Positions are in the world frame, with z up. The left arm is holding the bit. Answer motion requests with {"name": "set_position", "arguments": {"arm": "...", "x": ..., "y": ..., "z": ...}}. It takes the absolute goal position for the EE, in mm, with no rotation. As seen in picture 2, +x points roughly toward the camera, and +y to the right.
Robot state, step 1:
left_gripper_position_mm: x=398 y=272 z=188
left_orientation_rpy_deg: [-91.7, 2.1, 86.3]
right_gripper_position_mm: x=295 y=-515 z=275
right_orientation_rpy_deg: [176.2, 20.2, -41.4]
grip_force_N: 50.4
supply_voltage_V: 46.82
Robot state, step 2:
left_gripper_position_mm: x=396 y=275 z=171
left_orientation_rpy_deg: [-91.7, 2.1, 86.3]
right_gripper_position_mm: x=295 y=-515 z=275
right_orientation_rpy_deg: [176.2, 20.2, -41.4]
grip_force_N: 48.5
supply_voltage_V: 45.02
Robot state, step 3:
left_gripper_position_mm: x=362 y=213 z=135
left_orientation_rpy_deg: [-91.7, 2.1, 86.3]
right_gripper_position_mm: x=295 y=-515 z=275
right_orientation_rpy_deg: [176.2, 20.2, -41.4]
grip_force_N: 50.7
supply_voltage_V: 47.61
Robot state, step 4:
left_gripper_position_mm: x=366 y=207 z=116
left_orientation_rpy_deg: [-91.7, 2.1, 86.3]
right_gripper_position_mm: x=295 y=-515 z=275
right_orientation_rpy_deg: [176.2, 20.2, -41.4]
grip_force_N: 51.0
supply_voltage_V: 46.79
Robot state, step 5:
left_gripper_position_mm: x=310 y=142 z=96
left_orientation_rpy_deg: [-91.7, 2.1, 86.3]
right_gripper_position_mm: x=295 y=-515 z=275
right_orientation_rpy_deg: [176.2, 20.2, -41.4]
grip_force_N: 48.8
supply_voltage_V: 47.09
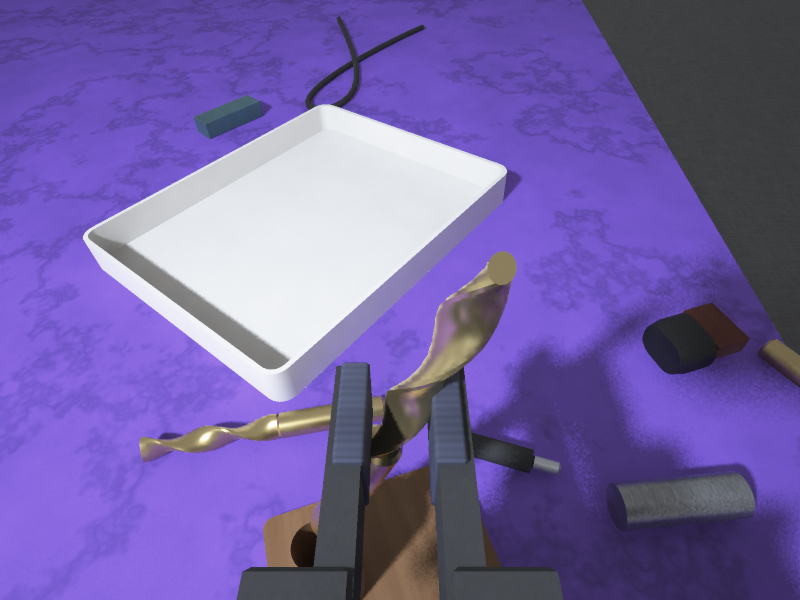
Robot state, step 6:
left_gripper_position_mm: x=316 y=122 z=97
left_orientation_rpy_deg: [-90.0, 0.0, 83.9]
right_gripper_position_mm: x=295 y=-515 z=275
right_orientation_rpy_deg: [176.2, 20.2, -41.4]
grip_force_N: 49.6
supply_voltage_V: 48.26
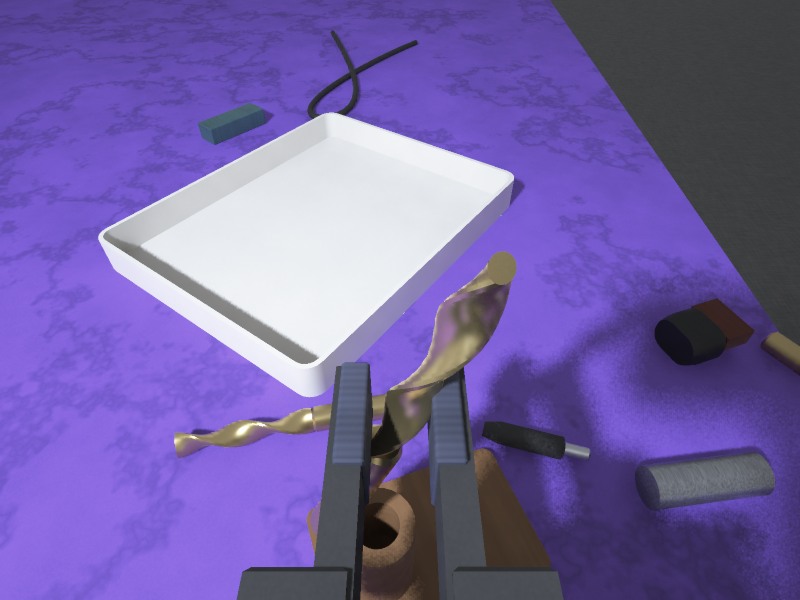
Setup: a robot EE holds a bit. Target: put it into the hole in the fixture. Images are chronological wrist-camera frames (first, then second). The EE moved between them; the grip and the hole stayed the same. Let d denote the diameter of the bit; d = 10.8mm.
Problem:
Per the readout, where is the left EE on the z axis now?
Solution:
97 mm

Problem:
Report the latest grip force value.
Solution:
49.6 N

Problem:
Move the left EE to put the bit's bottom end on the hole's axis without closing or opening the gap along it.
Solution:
{"name": "set_position", "arguments": {"arm": "left", "x": 317, "y": 136, "z": 97}}

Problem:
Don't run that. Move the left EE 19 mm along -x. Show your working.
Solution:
Now at x=316 y=122 z=97
Move by x=-19 y=0 z=0
x: 316 - 19 = 297
y: 122 + 0 = 122
z: 97 + 0 = 97
Answer: {"name": "set_position", "arguments": {"arm": "left", "x": 297, "y": 122, "z": 97}}
